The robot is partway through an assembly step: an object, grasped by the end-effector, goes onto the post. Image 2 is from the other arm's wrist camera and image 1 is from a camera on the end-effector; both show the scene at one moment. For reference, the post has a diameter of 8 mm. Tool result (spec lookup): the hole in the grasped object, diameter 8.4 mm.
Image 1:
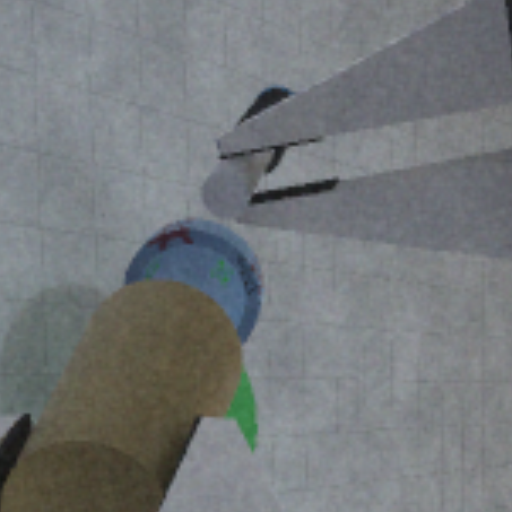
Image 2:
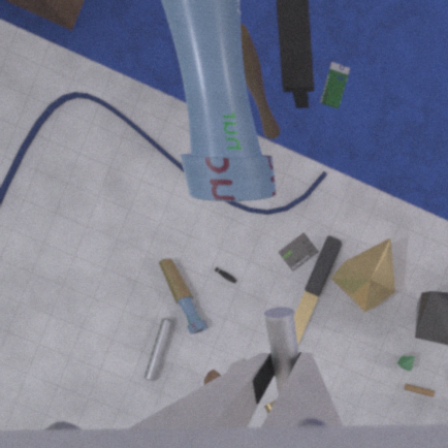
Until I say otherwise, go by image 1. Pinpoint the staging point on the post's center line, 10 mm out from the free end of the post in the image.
x=217, y=208
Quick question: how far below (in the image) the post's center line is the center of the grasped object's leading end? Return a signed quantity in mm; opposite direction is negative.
7.3
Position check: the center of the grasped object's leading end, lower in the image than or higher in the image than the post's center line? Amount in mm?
Lower, 7.3 mm
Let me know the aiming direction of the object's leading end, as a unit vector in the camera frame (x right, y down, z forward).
[-0.01, -0.41, 0.91]
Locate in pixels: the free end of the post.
x=225, y=195
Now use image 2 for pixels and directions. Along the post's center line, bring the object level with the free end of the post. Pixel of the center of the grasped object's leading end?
x=255, y=309
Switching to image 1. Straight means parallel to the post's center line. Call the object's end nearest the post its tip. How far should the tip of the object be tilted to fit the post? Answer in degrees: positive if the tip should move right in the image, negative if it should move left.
+2°
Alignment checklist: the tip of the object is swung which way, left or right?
left
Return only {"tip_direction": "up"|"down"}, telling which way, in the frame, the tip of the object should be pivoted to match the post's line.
{"tip_direction": "up"}
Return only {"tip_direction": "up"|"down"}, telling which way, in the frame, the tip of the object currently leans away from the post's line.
{"tip_direction": "down"}
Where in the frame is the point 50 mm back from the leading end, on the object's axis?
x=146, y=393
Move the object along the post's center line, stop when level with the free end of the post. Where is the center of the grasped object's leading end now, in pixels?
x=223, y=238
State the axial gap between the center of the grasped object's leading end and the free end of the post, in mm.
29.1 mm
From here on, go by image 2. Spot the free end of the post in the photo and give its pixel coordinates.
x=278, y=312
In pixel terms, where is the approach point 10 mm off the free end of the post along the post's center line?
x=273, y=276
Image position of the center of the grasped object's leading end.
x=234, y=195
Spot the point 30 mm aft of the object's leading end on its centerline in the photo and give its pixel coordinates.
x=204, y=21
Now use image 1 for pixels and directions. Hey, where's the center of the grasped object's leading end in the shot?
x=198, y=284
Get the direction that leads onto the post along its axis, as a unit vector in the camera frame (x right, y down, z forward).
[0.03, -0.44, 0.90]
